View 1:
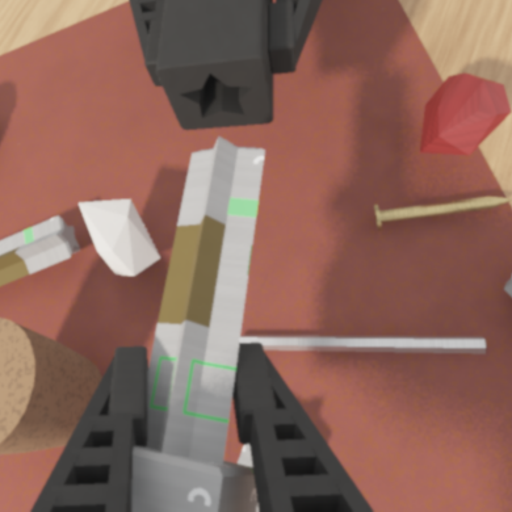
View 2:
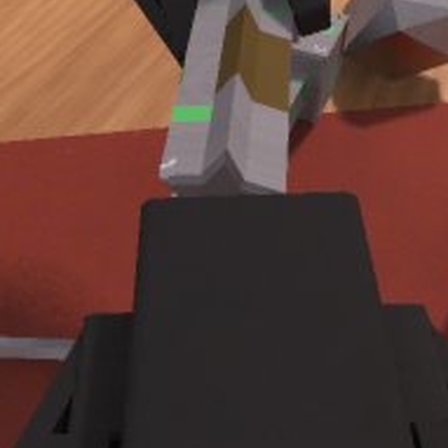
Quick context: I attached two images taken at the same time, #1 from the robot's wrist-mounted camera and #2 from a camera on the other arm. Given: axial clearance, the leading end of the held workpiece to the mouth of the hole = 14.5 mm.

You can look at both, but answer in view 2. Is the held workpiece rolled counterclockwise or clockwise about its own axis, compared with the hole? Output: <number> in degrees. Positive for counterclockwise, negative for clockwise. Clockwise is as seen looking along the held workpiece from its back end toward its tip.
7
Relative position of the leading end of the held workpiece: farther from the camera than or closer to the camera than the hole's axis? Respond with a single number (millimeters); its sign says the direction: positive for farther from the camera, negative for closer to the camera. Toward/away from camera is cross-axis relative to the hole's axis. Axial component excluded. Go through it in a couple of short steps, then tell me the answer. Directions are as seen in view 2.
View 2: tip at [219, 204], hole at [250, 273]
View 1: tip at [231, 154], hole at [217, 98]
Let g be the gap along the axis, d the offset away from view 2's camera, and s the offset to the right in view 2
s ≈ -3.5 mm
In view 2 it looks 9.1 mm out along the axis: 0.72 g - 0.69 d - 0.02 s = 9.1
In view 1 it looks 12.3 mm out along the axis: 0.79 g + 0.59 d + 0.13 s = 12.3
Solving: g = 14.6 mm, d = 2.1 mm
Final answer: 2.1
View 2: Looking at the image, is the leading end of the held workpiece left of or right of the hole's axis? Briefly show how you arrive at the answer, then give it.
Tip at [219, 204], hole at [250, 273]
Gap along the axis ≈ 14.5 mm
Pushed straight in, it lands at [221, 286]
Its miss has a component of 29.4 px left
Scale that way ≈ 8.48 px/mm
Offset = 29.4 / 8.48 = 3.5 mm
Final answer: Left
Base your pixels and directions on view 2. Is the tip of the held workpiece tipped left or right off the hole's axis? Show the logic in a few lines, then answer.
Tip at [219, 204]
50 mm back along its center line: [244, 16]
If it were straight, that would be at [214, 16]
The difference has a component of 30.2 px right
At about 5.56 px/mm, that's 30.2 / 5.56 = 5.4 mm
Its back end leans asin(5.4 / 50) = 6° that way, so its tip points left
Final answer: Left
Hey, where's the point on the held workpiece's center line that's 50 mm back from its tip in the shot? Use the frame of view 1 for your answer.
[193, 388]
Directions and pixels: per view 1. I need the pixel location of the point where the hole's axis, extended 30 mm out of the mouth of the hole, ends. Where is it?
[211, 214]
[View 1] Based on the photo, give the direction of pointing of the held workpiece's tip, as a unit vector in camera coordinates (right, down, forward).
[0.18, -0.90, 0.41]
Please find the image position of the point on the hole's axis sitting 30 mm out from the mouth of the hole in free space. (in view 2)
[240, 121]
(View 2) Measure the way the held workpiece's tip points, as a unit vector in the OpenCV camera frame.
[-0.10, 0.54, -0.83]
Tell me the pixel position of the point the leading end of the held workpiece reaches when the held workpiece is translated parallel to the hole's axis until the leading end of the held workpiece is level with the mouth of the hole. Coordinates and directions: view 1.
[233, 102]
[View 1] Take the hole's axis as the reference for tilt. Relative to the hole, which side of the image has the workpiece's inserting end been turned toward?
Right
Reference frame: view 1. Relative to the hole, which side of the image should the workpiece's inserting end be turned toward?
Left
